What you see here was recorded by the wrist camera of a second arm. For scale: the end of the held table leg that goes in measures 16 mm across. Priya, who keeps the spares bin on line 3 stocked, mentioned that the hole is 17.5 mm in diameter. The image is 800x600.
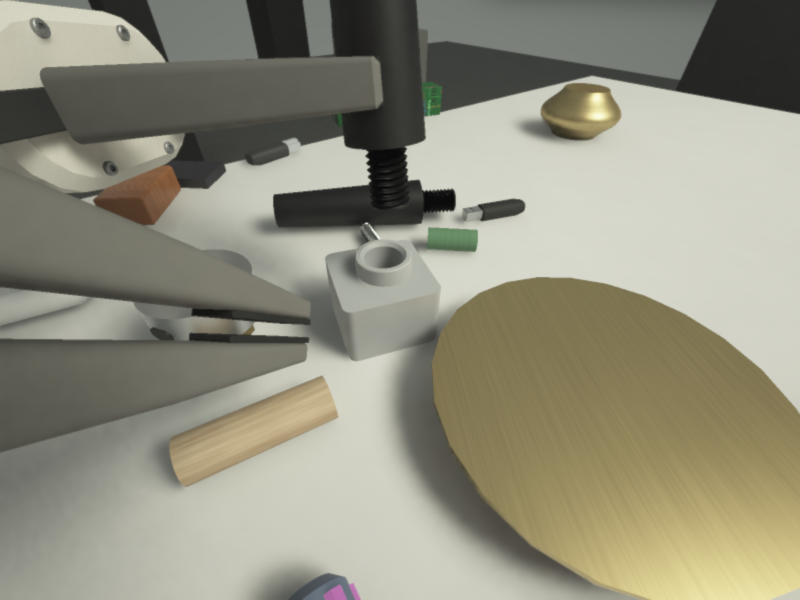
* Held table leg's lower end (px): (390, 204)
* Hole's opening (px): (383, 254)
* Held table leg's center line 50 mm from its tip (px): (377, 54)

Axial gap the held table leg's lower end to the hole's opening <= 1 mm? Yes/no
No
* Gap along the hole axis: 0.0237 m
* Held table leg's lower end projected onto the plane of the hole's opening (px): (391, 253)

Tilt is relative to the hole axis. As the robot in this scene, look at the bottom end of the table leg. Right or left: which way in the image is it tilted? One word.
right

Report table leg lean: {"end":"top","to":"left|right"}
{"end":"top","to":"left"}

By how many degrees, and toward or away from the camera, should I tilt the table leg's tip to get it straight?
8 degrees, away from the camera.
